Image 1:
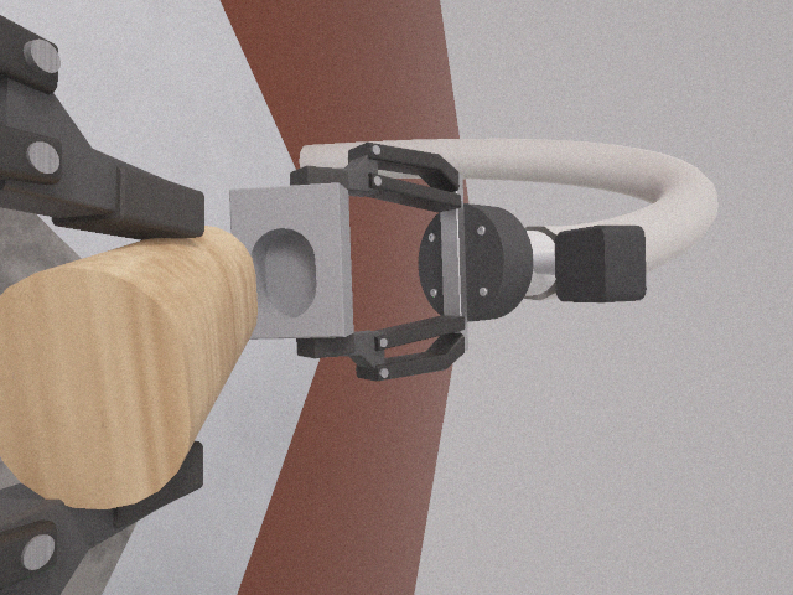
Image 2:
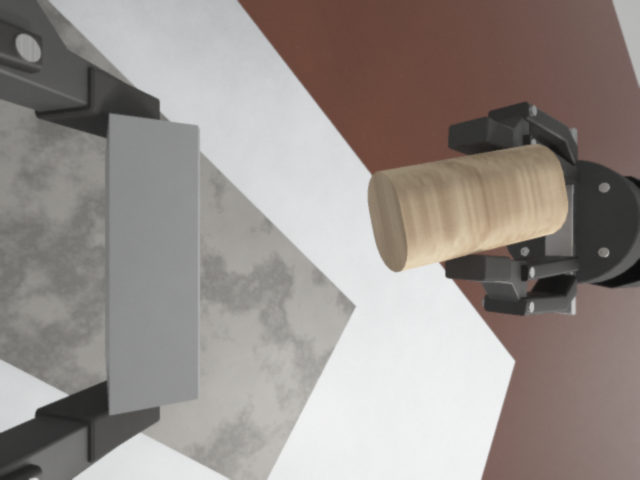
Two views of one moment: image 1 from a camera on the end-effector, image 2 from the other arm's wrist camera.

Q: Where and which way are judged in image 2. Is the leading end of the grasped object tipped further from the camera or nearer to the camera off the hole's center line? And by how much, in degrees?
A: further, 13.1°
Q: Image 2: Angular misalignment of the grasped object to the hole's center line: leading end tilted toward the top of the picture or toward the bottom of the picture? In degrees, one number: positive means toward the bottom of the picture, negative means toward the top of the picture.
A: 12.0
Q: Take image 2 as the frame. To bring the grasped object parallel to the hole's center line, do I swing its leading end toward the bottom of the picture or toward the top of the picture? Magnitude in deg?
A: up, 12.0°
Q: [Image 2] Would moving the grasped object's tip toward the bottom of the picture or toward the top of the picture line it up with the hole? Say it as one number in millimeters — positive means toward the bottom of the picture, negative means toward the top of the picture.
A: 7
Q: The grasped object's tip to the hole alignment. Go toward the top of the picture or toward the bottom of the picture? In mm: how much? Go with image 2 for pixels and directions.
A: down, 7 mm
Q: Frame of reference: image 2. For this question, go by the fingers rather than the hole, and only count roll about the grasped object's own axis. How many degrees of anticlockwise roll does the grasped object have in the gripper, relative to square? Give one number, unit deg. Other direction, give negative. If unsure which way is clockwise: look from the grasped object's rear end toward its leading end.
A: 1.5
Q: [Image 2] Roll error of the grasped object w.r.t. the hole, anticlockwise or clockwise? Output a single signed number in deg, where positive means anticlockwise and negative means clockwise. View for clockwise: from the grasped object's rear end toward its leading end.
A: -1.9
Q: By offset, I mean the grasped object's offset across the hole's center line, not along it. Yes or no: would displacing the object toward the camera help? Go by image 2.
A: No
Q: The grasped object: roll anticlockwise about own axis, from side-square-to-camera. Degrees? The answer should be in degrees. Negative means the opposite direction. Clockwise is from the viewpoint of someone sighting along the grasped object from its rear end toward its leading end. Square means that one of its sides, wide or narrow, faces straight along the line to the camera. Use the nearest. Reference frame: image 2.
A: 2.3
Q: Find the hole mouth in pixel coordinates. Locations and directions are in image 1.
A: [283, 273]
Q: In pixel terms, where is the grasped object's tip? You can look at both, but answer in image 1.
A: [205, 293]
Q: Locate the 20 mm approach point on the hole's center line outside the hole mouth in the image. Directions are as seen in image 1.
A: [265, 273]
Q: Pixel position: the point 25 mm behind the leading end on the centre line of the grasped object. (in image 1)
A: [179, 315]
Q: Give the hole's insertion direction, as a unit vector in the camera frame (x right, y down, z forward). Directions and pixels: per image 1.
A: [0.12, -0.03, 0.99]
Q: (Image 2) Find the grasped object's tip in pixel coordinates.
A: [385, 222]
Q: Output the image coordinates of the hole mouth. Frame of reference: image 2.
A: [181, 241]
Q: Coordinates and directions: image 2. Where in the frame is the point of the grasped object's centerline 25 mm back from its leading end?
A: [442, 210]
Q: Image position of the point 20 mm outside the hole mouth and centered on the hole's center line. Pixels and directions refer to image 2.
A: [245, 241]
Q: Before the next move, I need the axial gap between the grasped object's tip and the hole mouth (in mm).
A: 74 mm
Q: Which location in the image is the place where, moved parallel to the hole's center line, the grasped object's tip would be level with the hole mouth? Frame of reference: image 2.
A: [182, 217]
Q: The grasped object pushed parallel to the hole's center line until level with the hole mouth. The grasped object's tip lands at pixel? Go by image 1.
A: [290, 289]
